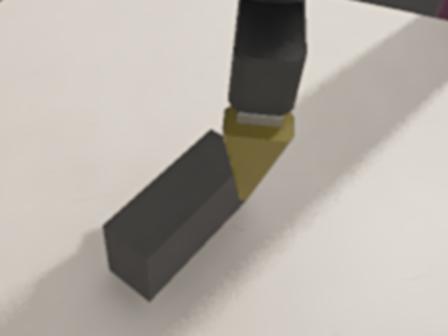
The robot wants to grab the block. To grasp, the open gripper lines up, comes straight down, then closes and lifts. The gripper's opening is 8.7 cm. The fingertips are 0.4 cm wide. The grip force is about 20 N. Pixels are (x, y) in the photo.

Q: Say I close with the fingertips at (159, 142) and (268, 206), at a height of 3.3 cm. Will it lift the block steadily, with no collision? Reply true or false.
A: true
